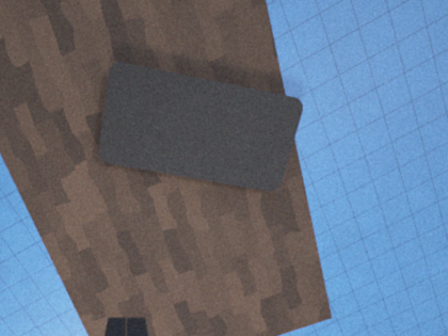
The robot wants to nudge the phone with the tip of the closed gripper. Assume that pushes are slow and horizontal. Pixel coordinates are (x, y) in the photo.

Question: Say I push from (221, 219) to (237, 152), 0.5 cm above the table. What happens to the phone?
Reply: It slides, and turns counterclockwise by about 20° (seen from above).

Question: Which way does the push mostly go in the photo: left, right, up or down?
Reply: up
